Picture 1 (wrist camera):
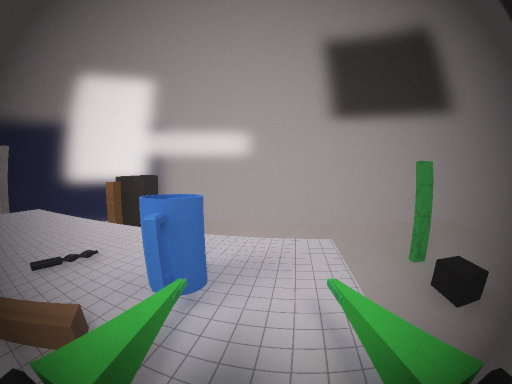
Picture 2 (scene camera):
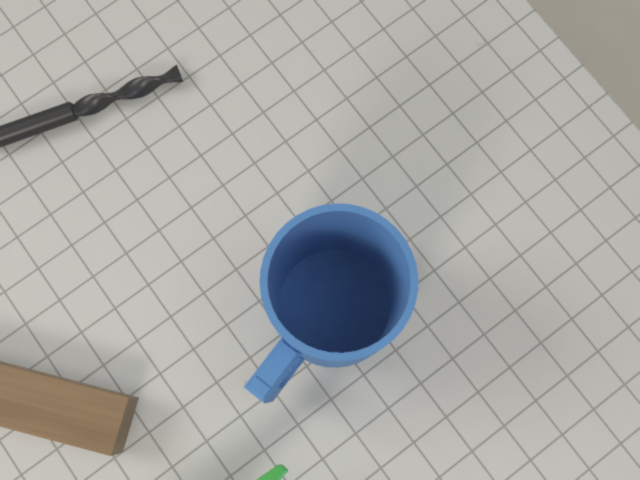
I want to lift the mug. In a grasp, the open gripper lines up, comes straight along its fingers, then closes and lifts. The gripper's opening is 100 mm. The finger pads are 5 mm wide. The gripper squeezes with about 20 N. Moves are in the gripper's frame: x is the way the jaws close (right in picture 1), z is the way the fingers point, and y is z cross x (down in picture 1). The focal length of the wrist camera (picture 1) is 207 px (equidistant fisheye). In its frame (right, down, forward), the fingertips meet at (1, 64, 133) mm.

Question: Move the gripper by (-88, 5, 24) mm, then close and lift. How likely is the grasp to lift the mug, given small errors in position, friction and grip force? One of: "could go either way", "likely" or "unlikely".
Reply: likely

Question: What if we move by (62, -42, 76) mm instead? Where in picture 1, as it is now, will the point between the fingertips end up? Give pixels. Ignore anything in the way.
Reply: (316, 209)

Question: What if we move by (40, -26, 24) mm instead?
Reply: (308, 238)
